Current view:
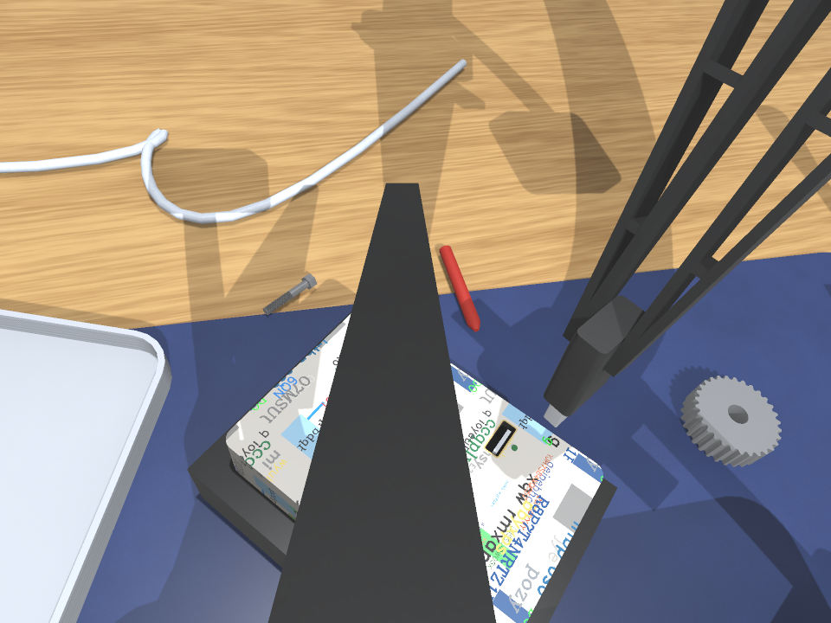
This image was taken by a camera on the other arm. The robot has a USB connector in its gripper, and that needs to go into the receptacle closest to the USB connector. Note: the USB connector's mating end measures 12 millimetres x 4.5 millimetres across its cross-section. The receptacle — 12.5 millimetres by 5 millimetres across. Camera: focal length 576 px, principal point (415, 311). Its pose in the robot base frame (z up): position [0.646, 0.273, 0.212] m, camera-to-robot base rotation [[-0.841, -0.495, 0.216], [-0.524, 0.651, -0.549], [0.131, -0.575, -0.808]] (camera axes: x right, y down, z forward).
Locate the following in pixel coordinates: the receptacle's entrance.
(500, 438)
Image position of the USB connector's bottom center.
(562, 409)
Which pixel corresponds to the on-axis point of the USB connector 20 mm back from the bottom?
(584, 371)
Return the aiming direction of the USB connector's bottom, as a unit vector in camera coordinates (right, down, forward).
[-0.07, 0.61, 0.79]
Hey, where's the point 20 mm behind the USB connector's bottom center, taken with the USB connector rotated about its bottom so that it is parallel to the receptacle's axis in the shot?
(589, 374)
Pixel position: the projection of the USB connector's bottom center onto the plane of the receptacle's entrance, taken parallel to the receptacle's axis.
(527, 455)
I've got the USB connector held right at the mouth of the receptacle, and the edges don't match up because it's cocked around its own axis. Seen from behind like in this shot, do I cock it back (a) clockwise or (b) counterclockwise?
b
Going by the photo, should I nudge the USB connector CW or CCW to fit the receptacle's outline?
Nudge it 12.0° CCW.
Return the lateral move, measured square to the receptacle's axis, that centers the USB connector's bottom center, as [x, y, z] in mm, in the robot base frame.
[10.1, 0.0, 0.0]
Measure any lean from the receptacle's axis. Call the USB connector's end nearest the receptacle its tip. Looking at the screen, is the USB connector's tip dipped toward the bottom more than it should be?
Yes
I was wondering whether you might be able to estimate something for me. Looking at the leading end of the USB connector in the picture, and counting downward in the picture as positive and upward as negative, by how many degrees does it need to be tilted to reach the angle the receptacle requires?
-2.3°
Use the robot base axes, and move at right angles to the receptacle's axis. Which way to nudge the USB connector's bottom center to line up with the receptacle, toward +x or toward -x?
+x
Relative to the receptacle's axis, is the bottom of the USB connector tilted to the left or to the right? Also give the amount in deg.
3.3° right
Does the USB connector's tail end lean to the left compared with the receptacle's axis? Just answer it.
Yes
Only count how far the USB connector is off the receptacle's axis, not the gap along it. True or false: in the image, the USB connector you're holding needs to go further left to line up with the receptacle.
True
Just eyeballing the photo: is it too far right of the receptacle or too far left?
It's too far right.
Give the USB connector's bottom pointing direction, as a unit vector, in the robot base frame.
[-0.07, 0.00, -1.00]
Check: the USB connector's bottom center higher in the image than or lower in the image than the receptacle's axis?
Lower
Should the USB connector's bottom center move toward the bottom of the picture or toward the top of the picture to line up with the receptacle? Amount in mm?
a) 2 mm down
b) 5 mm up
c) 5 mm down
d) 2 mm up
b
